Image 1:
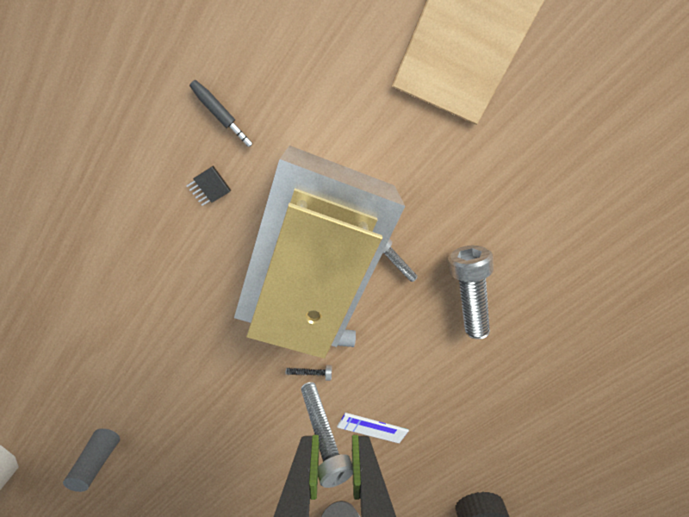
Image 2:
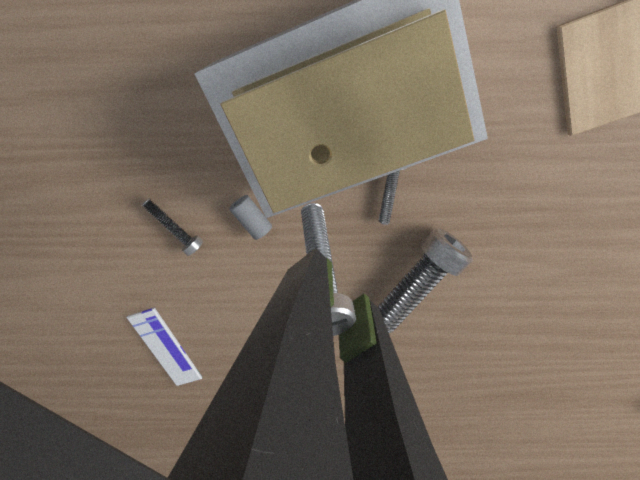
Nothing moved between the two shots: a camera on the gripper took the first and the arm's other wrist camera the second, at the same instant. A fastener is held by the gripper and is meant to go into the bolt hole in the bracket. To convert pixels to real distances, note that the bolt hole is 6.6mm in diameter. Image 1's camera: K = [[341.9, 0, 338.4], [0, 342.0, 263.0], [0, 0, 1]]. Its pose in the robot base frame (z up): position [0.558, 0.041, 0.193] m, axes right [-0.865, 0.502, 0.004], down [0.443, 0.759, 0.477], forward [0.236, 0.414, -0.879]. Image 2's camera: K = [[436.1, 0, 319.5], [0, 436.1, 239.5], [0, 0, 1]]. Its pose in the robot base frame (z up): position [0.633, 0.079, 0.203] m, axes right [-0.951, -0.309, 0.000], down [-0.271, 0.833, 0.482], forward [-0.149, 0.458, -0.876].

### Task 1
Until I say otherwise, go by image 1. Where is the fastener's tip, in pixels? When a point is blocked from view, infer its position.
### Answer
(308, 386)

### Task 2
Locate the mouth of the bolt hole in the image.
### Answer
(313, 317)

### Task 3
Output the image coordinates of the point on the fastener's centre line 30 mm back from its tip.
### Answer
(333, 465)

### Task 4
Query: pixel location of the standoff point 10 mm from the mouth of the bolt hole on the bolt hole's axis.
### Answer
(312, 330)

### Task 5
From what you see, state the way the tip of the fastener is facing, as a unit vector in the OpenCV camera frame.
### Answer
[-0.34, -0.57, 0.75]

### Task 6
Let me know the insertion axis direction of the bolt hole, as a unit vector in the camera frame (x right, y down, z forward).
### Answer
[0.00, -0.48, 0.88]

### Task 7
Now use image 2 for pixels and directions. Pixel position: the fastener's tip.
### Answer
(311, 210)

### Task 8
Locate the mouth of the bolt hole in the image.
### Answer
(320, 155)

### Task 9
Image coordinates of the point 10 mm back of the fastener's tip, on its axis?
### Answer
(316, 239)

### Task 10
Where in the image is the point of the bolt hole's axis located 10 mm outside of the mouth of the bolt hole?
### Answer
(320, 165)

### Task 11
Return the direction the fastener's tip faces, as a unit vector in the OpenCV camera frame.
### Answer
[-0.12, -0.75, 0.65]

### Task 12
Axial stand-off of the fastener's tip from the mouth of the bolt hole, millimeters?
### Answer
39.5 mm

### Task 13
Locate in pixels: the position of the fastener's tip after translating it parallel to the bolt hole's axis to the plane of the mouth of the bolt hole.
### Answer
(313, 161)

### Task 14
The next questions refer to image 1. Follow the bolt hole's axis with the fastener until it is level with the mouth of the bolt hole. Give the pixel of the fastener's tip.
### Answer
(314, 322)

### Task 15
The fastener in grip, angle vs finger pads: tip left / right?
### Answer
left

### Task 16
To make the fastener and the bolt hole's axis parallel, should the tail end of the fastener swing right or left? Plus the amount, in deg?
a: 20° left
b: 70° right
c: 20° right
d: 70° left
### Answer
a

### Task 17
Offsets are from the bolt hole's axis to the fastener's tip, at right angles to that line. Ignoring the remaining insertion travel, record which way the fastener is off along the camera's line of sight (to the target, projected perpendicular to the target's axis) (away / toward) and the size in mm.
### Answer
Away, 3.2 mm

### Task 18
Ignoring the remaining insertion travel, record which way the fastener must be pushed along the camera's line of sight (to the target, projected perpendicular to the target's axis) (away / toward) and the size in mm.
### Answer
Toward, 3.2 mm

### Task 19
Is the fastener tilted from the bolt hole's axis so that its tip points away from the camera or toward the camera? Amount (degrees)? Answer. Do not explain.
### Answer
toward, 6°

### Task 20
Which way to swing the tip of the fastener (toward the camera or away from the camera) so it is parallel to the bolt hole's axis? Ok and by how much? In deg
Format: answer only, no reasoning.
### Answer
away, 6°
